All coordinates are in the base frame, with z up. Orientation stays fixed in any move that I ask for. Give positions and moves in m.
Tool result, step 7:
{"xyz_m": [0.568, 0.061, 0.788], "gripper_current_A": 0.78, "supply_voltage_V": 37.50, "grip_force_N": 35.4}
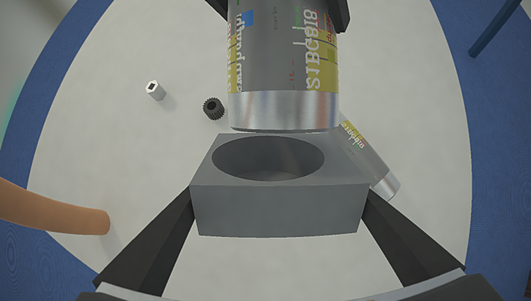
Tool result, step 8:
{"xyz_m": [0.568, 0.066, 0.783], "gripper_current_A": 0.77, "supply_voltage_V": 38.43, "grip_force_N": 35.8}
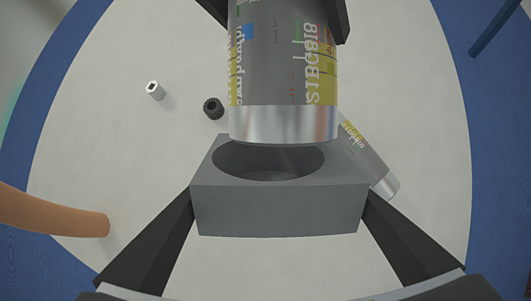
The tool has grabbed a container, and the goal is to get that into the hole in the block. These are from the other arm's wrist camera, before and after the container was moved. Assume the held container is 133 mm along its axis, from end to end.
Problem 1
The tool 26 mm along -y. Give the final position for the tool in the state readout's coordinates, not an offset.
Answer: [0.568, 0.040, 0.783]

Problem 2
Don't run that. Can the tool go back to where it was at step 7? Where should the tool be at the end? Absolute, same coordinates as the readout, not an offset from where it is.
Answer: [0.568, 0.061, 0.788]

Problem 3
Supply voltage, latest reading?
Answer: 38.43 V
